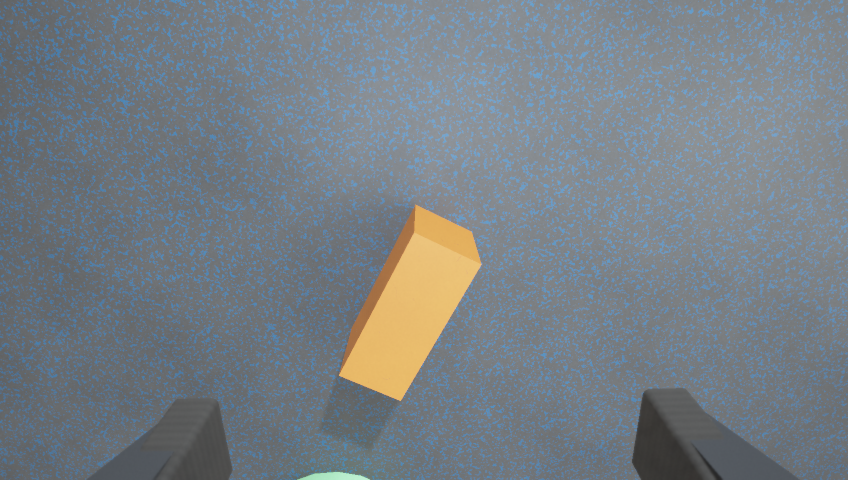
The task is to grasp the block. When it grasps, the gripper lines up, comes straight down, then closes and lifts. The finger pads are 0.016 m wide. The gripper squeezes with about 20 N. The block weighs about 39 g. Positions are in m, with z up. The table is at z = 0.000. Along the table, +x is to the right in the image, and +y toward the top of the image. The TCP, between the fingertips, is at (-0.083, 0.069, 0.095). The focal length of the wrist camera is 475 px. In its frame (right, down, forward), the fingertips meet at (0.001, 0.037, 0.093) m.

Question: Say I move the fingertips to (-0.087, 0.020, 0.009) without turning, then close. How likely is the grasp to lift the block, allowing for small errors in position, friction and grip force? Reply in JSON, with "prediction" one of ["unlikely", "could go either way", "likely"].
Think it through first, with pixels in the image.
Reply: Open fingertips: (316, 375) and (515, 371)
Their height above the table: 0.009 m
Way in: clear.
The fingers overlap it by 0.023 m from their tips.
They meet a corner or a slope.
That's too steep for friction to hold.
Answer: {"prediction": "unlikely"}
